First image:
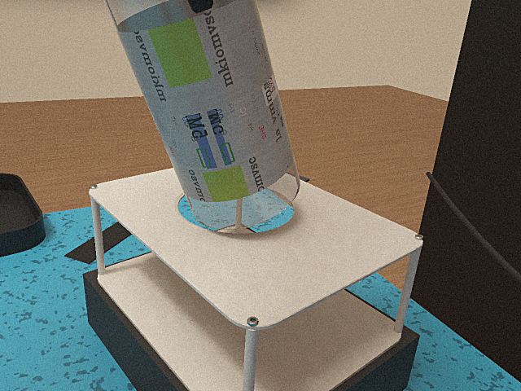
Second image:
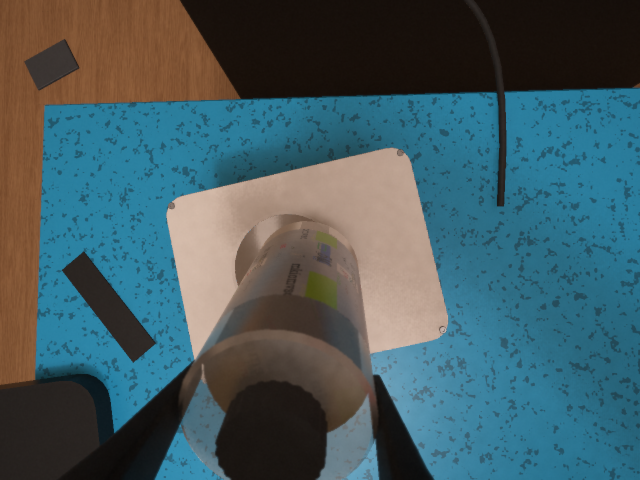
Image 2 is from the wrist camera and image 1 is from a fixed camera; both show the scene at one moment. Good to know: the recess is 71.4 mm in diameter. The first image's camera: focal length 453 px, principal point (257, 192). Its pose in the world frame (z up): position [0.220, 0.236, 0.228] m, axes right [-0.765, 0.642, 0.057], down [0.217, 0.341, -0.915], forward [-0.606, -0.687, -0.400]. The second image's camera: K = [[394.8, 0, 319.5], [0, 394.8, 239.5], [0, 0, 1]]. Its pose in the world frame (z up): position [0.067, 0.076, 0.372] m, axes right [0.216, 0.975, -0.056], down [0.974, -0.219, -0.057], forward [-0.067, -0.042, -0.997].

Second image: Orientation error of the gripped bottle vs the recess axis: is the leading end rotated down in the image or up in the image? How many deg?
Up, 20 deg
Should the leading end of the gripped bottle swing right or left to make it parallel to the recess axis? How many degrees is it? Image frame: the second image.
0 deg
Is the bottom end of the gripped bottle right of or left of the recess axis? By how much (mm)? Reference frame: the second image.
Right, 15 mm
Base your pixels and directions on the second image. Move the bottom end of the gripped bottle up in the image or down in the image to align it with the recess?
Up
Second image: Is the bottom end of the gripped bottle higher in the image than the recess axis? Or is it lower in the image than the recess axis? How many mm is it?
Lower, 1 mm
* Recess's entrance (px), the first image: (236, 203)
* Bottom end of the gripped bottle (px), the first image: (246, 195)
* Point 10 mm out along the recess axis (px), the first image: (237, 189)
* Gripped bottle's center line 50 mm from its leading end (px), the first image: (220, 118)
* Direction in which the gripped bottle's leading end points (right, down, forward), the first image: [0.25, 0.81, 0.54]
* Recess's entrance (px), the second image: (287, 266)
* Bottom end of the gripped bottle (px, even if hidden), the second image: (307, 269)
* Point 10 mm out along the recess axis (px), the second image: (284, 267)
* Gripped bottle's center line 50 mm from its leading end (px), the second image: (300, 304)
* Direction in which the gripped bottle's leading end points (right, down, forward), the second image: [0.04, -0.29, 0.95]
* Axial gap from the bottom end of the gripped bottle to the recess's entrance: 12 mm
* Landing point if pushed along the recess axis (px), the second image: (309, 268)
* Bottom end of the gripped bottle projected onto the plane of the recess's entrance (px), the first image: (245, 214)
